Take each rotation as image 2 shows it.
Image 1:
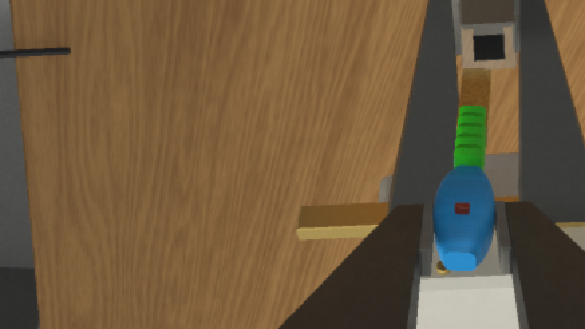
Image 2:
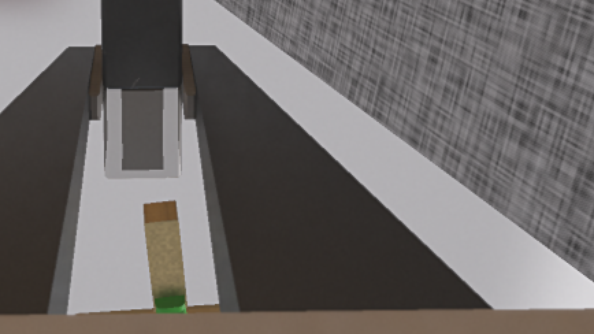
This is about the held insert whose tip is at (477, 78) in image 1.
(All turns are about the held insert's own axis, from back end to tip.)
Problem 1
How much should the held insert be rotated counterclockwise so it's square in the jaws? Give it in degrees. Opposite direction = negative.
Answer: 0
